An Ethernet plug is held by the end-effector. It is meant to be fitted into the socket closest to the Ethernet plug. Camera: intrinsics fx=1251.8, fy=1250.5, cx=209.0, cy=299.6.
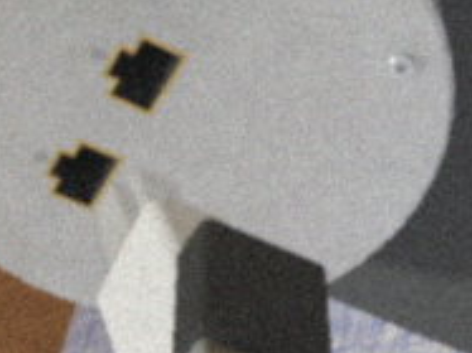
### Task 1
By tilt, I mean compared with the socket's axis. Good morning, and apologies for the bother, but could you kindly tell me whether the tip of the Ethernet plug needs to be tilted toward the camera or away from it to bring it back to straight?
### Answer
Toward
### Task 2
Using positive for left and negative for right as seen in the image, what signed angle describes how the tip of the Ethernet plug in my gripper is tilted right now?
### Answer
14°
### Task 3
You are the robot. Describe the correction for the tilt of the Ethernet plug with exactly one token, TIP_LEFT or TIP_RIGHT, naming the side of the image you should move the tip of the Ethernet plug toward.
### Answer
TIP_RIGHT
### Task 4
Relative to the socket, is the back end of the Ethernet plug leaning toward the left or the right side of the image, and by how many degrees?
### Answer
Toward the right side, 14 degrees
